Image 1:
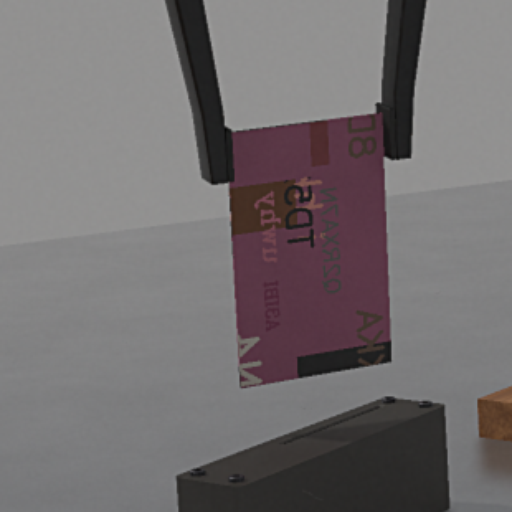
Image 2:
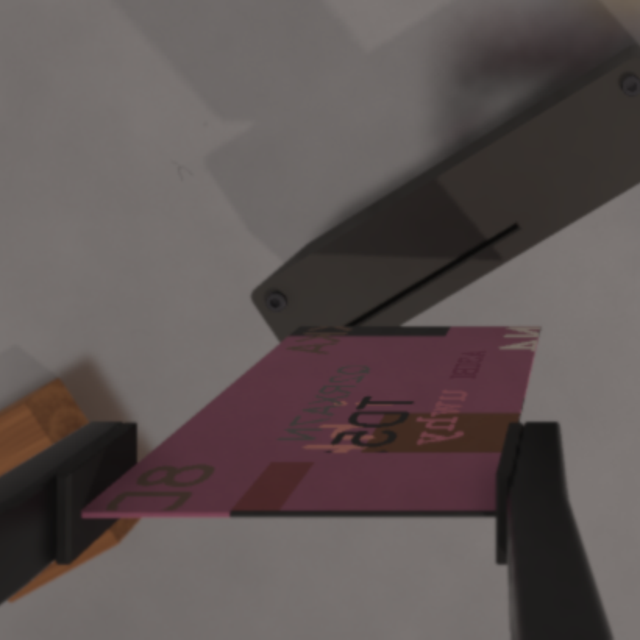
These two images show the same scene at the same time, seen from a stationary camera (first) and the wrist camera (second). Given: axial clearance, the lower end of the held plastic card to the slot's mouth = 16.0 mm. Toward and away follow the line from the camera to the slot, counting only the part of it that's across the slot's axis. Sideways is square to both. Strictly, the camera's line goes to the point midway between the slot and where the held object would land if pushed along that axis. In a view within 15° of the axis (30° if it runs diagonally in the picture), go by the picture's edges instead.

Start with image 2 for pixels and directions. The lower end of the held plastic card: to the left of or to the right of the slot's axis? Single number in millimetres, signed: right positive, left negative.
5.2
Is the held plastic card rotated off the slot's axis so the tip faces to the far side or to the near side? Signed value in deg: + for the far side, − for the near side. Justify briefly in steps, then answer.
Tip at [420, 328]
50 mm back along its center line: [361, 411]
If it were straight, that would be at [352, 444]
The difference has a component of 32.4 px to the near side
At about 5.53 px/mm, that's 32.4 / 5.53 = 5.9 mm
Its tail end leans asin(5.9 / 50) = 7° that way, so its tip points to the far side
Final answer: 7
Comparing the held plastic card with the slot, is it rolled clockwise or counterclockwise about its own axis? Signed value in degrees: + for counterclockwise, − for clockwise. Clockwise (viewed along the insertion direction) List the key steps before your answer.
Across its tip, its midline runs from [306, 328] to [534, 328]
Matched to the slot, that would run from [323, 388] to [517, 268]
So it's rolled about 32° clockwise
Final answer: -32
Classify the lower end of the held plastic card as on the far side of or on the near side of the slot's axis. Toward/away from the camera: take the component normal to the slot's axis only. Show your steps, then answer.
Image 2: tip at [420, 328], slot at [422, 282]
Image 1: tip at [316, 375], slot at [333, 423]
Let g be the gap along the axis, d the offset away from image 2's camera, and s the offset to the right in image 2
s ≈ 5.2 mm
In image 2 it looks 8.5 mm out along the axis: 0.4 g + 0.92 d - 0.03 s = 8.5
In image 1 it looks 16.4 mm out along the axis: 0.97 g + 0.24 d + 0.05 s = 16.4
Solving: g = 16.0 mm, d = 2.4 mm
Final answer: Far side
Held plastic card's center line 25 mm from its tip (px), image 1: [313, 303]
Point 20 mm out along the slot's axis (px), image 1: [330, 364]
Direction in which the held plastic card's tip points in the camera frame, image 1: [0.05, 0.97, 0.22]
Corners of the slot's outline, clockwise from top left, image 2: [331, 333], [512, 225], [515, 230], [334, 338]
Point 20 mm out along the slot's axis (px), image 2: [401, 314]
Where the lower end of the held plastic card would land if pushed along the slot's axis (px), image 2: [435, 302]
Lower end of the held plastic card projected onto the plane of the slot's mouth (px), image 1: [319, 422]
